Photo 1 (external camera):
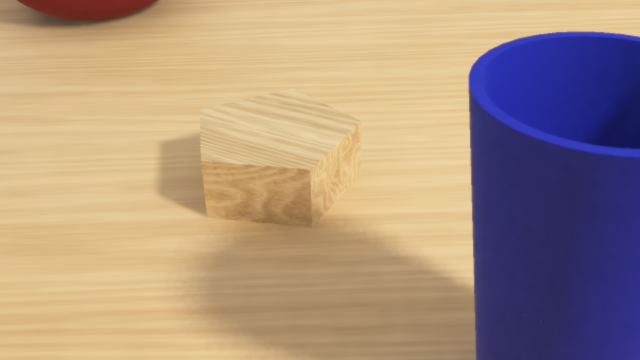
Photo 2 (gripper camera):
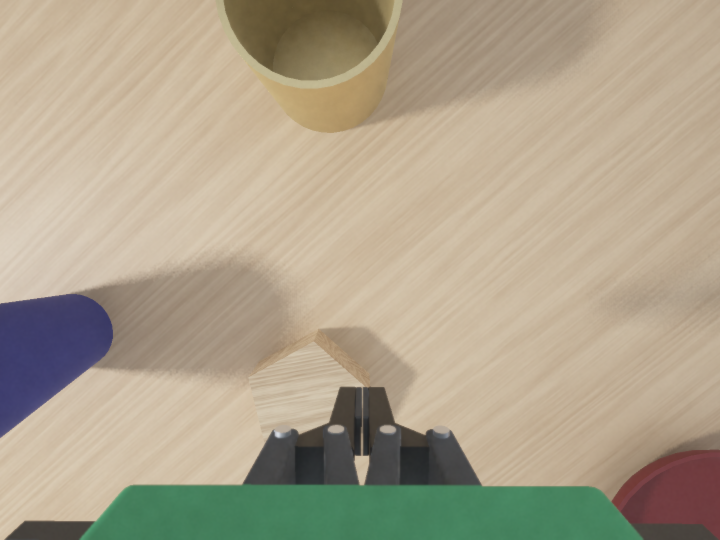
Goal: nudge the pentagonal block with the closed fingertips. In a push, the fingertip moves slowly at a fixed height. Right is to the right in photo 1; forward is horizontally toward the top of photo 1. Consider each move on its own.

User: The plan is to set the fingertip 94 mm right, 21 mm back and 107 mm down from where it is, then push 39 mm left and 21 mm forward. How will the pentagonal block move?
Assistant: It slides, and turns clockwise by about 20° (seen from above).

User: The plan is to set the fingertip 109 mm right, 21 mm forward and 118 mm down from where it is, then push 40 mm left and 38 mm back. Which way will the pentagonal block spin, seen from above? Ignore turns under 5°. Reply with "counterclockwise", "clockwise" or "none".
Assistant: clockwise

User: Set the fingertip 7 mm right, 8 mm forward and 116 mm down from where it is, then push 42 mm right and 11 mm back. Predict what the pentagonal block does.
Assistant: It slides, and turns counterclockwise by about 35° (seen from above).

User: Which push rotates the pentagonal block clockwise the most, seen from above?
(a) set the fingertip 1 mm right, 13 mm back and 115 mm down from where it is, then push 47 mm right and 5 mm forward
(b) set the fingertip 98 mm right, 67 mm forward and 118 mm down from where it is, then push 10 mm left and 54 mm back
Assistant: (b)

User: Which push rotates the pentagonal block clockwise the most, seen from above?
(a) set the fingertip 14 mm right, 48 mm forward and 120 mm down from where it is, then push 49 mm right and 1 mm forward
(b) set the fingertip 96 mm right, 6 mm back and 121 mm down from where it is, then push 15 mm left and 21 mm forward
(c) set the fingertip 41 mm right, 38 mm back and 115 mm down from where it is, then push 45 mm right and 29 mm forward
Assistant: (a)

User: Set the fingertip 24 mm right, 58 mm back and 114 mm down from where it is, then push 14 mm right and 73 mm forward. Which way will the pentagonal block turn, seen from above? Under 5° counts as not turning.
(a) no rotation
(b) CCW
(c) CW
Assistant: c

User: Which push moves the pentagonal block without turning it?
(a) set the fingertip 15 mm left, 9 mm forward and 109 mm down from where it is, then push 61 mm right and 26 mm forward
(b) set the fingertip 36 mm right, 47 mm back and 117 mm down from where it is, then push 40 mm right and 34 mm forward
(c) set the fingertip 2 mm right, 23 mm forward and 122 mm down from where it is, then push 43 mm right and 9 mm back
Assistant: (c)
